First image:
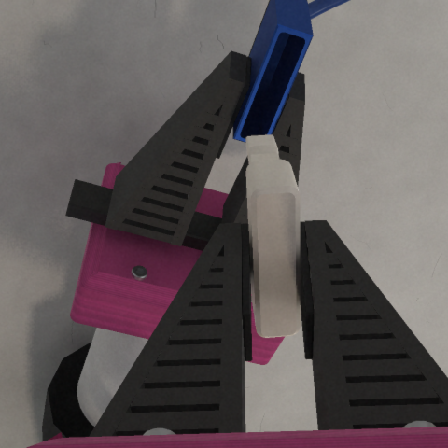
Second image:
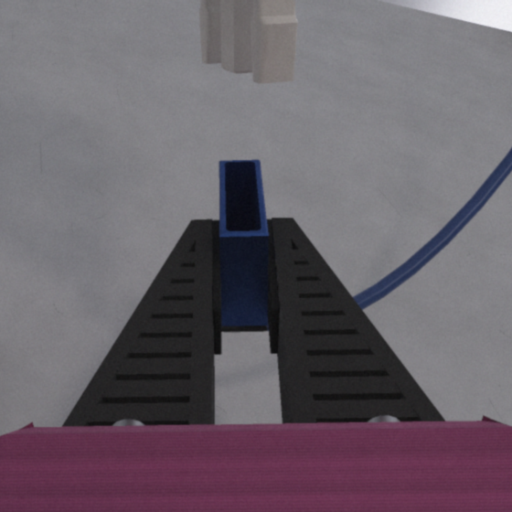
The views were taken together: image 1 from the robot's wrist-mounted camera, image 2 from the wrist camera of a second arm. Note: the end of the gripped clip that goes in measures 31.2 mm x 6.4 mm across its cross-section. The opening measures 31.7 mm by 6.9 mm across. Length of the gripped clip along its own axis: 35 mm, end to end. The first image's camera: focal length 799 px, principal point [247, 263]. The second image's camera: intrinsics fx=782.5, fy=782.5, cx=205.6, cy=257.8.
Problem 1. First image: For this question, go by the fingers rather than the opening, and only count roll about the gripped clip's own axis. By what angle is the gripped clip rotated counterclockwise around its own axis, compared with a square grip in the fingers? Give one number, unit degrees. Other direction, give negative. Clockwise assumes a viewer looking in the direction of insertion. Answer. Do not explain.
0

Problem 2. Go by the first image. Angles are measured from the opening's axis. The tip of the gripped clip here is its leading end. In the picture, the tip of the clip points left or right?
left

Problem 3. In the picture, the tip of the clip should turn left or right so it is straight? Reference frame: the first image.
right

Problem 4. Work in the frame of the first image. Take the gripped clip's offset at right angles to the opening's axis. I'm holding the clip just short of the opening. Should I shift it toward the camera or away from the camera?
I should shift it toward the camera.

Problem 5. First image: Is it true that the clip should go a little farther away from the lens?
No

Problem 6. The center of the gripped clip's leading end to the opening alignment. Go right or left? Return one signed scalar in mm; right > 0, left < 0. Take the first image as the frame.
+3.8

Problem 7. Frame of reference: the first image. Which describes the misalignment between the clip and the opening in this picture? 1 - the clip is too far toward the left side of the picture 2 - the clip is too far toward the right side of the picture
1

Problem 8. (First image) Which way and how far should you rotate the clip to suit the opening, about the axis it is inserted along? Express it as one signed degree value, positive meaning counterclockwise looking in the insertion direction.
-21°

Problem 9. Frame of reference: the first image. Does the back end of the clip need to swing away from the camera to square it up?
Yes

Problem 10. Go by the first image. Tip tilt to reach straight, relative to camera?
9° toward the camera.
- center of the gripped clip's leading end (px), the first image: [261, 191]
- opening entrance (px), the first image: [271, 90]
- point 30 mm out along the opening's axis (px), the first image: [275, 153]
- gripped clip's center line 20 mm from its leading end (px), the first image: [269, 231]
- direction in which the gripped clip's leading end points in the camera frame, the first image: [-0.08, -0.52, 0.85]
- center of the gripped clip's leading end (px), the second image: [244, 70]
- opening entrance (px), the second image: [241, 193]
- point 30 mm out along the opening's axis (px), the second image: [240, 53]
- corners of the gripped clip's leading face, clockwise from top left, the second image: [201, 62], [231, 59], [294, 80], [259, 83]
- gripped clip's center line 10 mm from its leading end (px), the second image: [244, 12]
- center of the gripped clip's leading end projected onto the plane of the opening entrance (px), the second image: [244, 218]
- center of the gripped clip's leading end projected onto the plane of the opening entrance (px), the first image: [258, 125]
